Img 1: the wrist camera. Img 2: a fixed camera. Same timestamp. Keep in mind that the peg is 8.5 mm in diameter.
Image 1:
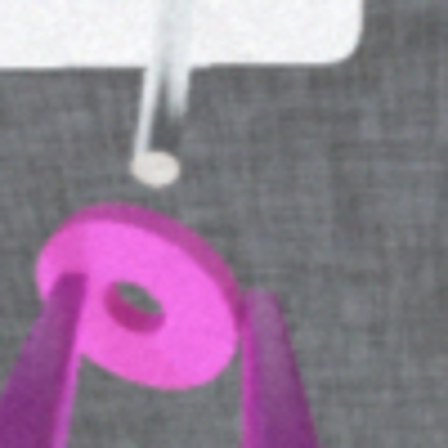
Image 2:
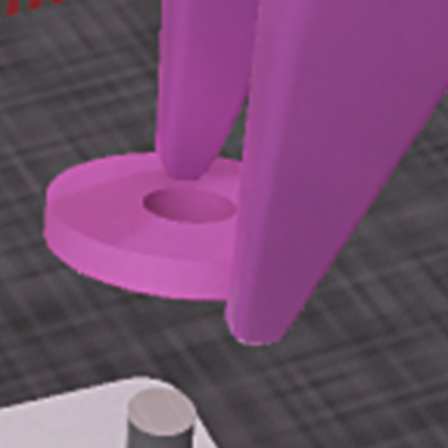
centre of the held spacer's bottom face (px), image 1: (145, 287)
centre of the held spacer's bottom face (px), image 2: (186, 243)
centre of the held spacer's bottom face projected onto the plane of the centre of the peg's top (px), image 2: (170, 415)
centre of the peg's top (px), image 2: (161, 411)
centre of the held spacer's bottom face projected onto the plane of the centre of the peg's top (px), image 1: (160, 165)
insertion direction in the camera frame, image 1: [0.11, -0.65, 0.76]
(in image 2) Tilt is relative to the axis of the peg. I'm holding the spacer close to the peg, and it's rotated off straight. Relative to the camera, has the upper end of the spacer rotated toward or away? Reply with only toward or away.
away
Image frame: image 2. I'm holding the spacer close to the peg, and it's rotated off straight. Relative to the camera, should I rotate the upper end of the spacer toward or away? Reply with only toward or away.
toward
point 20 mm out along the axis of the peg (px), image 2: (172, 292)
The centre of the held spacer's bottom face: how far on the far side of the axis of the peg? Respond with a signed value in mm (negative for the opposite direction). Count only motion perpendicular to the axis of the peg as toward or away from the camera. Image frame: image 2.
0
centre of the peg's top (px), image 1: (155, 168)
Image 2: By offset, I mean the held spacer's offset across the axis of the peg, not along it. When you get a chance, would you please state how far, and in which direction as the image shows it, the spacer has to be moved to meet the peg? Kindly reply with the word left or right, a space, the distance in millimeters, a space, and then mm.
left 1 mm
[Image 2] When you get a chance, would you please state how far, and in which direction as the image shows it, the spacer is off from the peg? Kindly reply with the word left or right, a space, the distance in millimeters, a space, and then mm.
right 1 mm
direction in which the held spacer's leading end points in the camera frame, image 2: [-0.03, 0.95, 0.30]
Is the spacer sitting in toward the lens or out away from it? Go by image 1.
in
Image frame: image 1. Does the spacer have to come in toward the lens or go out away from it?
out
